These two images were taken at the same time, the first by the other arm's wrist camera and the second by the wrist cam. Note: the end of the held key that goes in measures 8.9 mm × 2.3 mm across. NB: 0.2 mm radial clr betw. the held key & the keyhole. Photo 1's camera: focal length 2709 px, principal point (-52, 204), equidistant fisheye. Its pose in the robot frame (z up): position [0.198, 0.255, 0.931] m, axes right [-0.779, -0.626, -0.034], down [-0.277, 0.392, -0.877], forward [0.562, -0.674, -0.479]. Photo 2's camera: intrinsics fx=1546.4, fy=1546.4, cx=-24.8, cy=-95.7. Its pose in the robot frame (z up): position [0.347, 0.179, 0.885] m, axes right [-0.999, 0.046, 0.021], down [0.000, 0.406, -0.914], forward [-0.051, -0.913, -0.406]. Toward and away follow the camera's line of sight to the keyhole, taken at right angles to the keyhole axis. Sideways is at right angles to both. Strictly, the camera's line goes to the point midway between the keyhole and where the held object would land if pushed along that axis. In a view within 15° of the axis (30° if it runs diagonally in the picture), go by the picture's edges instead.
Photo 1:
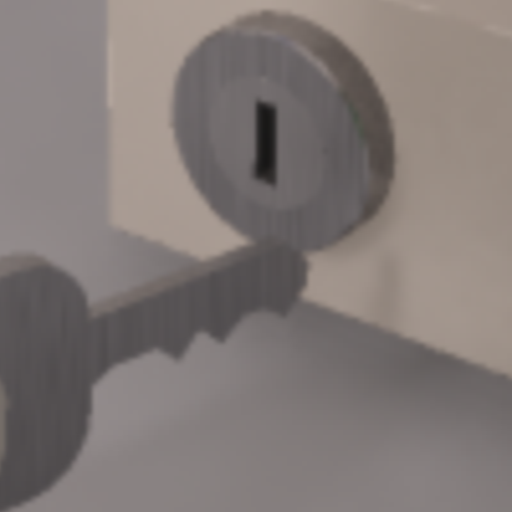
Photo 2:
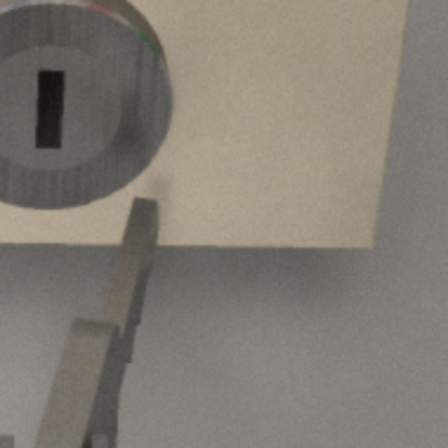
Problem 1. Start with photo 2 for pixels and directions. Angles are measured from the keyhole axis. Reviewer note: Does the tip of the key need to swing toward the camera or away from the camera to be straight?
The tip needs to swing 3° toward the camera.
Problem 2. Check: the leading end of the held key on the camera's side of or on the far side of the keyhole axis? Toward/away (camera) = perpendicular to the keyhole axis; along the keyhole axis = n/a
far side
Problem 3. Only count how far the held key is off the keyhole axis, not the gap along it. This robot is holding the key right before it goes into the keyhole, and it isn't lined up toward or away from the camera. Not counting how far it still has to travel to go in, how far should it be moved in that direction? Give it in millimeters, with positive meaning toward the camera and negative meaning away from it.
+9.6 mm
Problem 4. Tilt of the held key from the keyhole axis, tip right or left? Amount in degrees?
right, 14°
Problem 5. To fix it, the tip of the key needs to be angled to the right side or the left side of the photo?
It needs to be angled to the left side.
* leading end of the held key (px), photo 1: (301, 267)
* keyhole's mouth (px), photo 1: (266, 143)
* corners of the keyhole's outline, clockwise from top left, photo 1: (256, 99), (277, 106), (275, 186), (254, 178)
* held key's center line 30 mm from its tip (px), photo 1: (64, 362)
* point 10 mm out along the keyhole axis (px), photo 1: (209, 179)
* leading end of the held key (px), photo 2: (147, 219)
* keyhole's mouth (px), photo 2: (50, 109)
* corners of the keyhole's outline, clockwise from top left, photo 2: (38, 69), (65, 70), (61, 148), (35, 147)
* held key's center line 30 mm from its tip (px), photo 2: (95, 421)
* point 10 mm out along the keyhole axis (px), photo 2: (54, 163)
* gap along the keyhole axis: 7.4 mm
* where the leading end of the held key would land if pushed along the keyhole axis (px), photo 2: (140, 177)
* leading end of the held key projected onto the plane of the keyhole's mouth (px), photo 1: (341, 239)
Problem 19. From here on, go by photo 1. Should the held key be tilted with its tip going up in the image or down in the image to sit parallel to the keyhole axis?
up
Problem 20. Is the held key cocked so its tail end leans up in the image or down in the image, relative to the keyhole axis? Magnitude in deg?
up, 10°
